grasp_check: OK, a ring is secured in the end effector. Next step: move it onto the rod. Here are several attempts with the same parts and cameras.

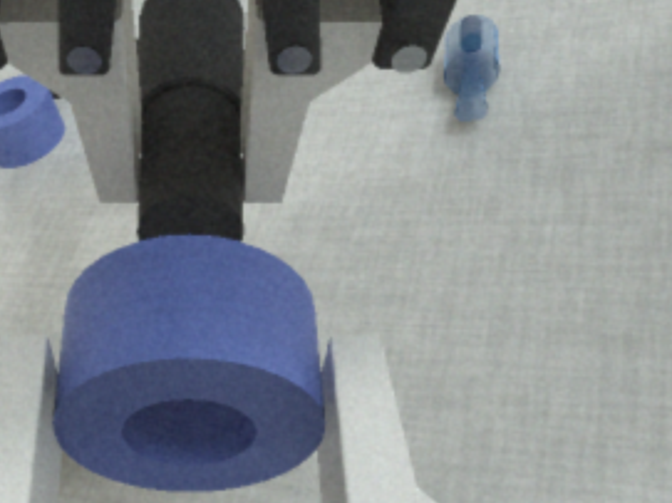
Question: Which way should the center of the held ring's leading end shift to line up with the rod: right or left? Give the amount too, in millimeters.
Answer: 0.0 mm
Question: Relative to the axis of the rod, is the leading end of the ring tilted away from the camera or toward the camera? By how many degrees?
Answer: 0°
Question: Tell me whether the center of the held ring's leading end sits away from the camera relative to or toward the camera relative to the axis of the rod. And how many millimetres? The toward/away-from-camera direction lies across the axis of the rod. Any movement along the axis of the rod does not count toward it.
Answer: 0.0 mm
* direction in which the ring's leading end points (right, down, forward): [0.01, -0.85, 0.52]

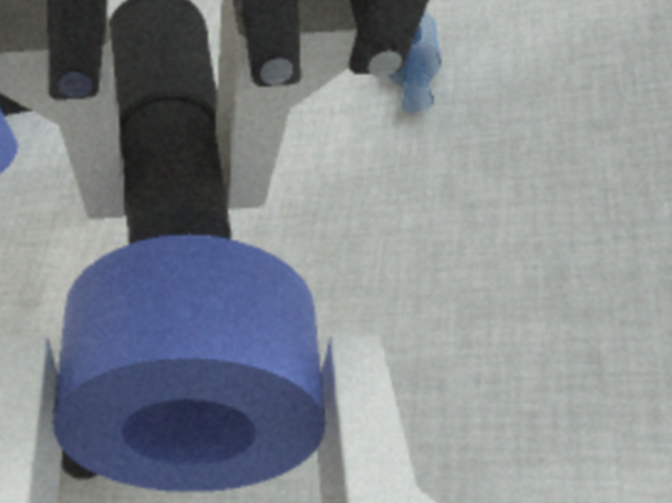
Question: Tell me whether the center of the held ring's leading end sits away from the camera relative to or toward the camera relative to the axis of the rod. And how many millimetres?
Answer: toward, 3.9 mm
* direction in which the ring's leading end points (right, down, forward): [0.01, -0.85, 0.52]

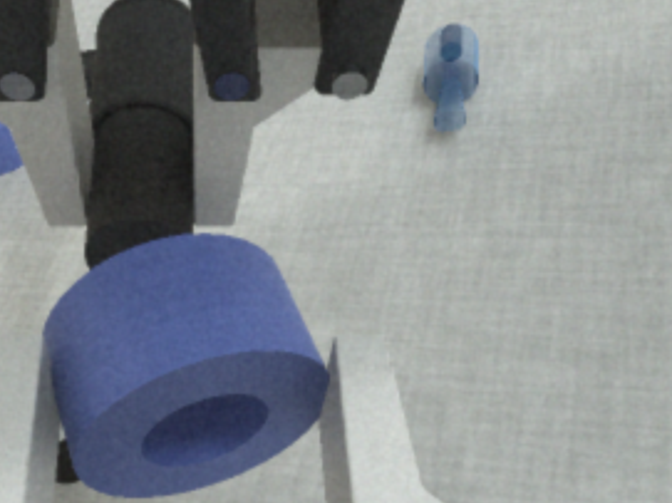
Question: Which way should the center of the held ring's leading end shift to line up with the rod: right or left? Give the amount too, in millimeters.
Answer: left, 4.3 mm
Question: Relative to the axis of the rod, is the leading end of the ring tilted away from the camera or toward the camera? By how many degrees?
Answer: 0°
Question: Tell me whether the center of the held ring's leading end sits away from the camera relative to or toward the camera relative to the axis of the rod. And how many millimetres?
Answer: toward, 0.6 mm
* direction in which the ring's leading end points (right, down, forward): [-0.30, -0.82, 0.48]

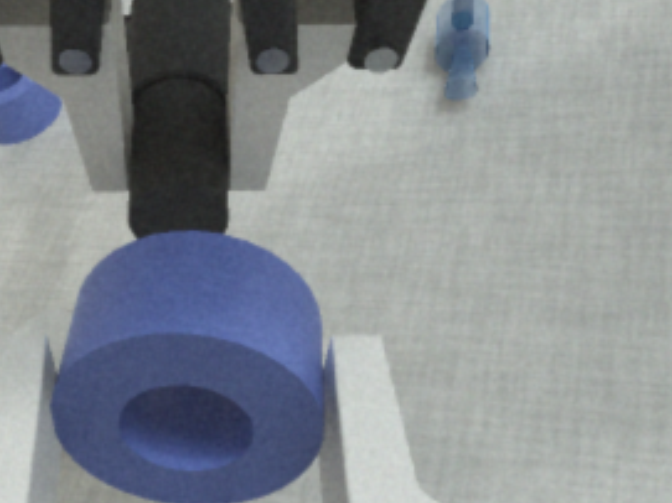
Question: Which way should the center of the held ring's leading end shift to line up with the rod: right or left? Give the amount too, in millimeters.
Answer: left, 3.3 mm
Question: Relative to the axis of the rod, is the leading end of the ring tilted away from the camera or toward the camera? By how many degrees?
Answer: away, 11°
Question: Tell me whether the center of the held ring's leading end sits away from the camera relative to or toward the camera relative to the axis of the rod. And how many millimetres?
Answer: toward, 3.6 mm
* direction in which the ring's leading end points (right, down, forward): [0.09, -0.76, 0.65]

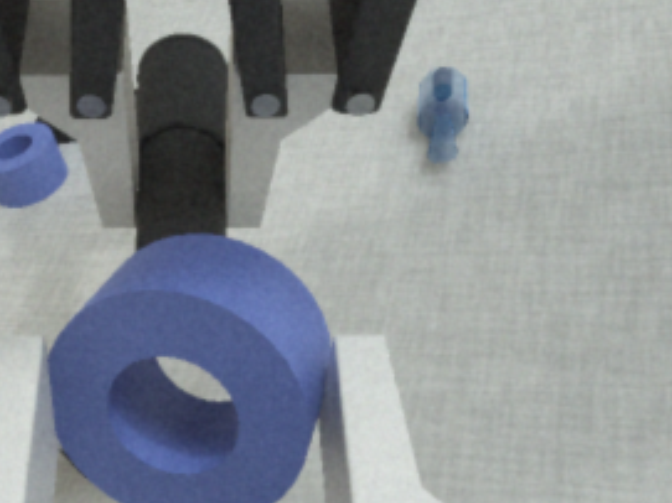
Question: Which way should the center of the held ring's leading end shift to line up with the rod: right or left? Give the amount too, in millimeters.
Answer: left, 5.0 mm
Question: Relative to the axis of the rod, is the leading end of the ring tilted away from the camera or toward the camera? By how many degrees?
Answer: away, 23°
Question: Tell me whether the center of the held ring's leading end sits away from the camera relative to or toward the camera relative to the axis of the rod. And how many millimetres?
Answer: toward, 11.8 mm
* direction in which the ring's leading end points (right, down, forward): [0.28, -0.51, 0.81]

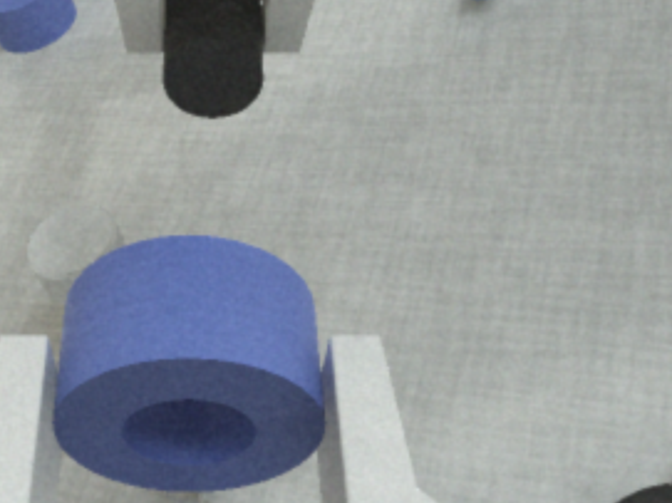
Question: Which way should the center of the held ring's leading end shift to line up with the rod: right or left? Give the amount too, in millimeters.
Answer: right, 3.5 mm
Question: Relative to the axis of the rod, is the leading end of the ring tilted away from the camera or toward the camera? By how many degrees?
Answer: away, 6°
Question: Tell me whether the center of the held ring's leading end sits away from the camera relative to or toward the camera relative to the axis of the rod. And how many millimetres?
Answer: away, 3.2 mm
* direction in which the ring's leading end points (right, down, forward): [0.01, -0.85, 0.52]

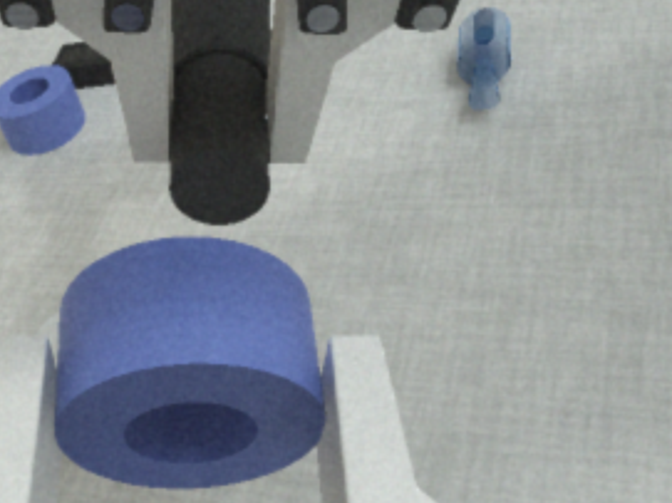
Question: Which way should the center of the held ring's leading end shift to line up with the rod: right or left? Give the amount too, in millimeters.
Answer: right, 5.2 mm
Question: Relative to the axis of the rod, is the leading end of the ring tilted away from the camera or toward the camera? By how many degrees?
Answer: toward, 2°
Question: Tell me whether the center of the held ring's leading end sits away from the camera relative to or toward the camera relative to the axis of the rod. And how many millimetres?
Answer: toward, 2.5 mm
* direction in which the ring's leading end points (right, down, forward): [-0.04, -0.87, 0.49]

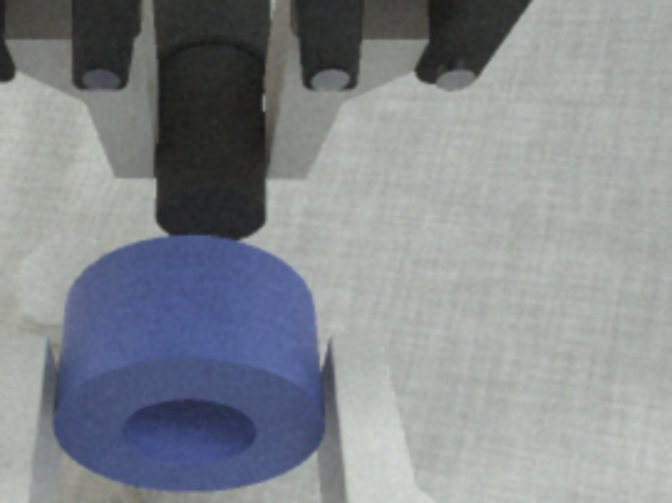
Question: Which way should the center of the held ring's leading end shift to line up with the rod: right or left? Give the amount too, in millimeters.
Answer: right, 3.2 mm
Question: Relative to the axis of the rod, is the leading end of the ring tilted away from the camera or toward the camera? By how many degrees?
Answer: away, 14°
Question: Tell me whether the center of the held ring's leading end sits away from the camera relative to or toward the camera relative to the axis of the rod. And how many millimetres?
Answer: away, 1.3 mm
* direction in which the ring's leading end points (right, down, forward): [0.01, -0.85, 0.52]
